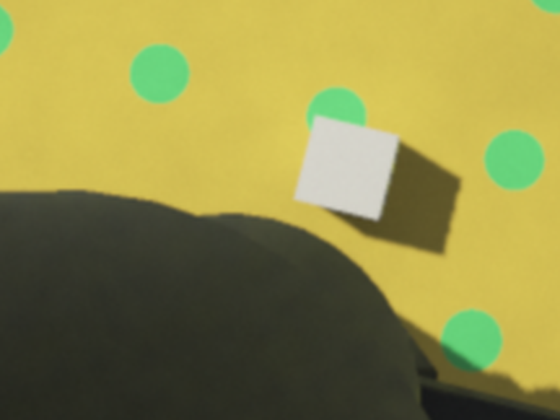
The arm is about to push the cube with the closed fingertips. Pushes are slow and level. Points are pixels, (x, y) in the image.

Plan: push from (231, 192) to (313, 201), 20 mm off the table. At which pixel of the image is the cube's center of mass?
(350, 168)

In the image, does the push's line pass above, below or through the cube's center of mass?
Below it

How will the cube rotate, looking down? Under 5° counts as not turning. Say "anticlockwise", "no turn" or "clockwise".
anticlockwise
